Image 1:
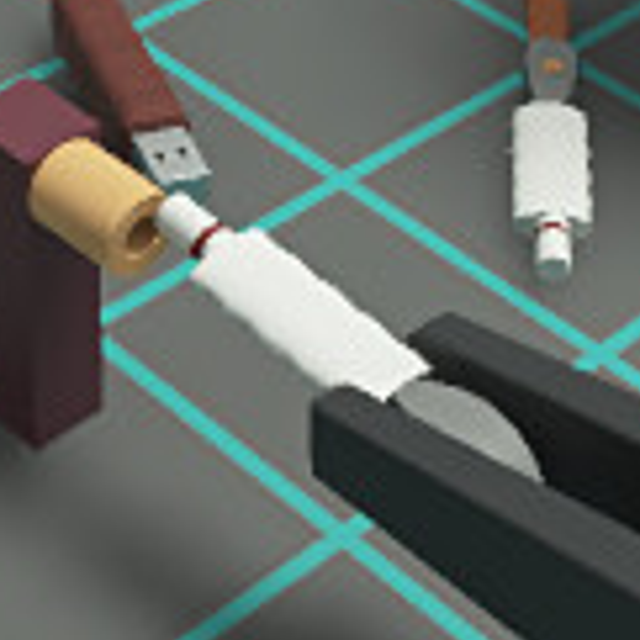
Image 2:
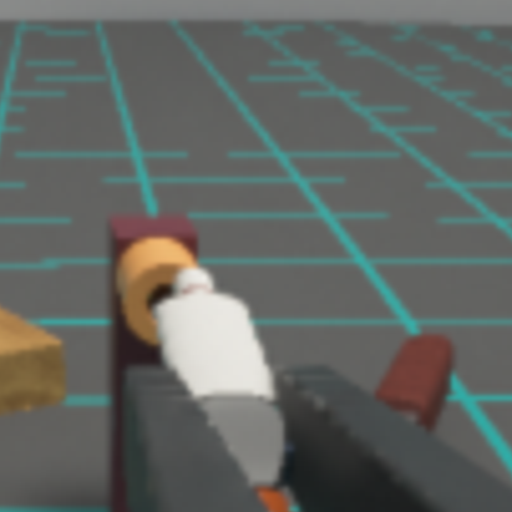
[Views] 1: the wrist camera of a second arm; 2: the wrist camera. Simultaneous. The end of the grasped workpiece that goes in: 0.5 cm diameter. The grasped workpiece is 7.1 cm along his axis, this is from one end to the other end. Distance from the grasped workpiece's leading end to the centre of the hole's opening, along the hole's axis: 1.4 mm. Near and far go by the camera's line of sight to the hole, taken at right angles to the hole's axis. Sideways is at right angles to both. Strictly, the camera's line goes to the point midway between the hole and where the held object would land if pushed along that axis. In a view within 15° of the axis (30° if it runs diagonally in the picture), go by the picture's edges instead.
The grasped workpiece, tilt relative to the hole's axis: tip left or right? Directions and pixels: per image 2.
right
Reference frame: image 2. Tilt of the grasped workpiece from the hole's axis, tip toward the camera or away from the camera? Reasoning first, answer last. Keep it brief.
Tip at [192, 285]
50 mm back along its center line: [245, 469]
If it were straight, that would be at [253, 421]
The difference has a component of 42.6 px away from the camera
At about 9.09 px/mm, that's 42.6 / 9.09 = 4.7 mm
Its tail end leans asin(4.7 / 50) = 5° that way, so its tip points toward the camera
=> toward
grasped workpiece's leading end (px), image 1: [170, 211]
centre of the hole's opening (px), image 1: [143, 236]
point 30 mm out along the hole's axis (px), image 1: [327, 364]
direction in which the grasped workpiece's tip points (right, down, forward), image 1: [-0.70, -0.56, 0.45]
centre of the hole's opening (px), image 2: [167, 304]
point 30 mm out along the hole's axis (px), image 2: [195, 379]
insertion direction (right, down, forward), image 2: [-0.01, -0.34, 0.94]
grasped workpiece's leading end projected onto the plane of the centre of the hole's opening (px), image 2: [190, 282]
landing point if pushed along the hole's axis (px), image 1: [162, 205]
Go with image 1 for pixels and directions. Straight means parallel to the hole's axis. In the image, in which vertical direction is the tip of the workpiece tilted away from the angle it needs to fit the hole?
Up
